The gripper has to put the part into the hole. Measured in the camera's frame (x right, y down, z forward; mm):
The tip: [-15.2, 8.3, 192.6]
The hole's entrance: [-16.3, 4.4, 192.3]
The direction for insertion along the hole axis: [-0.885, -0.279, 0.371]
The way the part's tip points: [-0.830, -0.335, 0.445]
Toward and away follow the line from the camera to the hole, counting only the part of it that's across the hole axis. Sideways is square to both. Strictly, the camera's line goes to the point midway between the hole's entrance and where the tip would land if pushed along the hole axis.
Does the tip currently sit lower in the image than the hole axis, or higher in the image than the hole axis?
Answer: Lower

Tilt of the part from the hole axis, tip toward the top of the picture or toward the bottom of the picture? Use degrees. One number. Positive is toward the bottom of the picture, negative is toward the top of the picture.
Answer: -4

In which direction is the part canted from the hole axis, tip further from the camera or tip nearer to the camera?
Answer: Further

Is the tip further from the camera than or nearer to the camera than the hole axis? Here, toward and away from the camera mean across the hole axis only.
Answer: Further
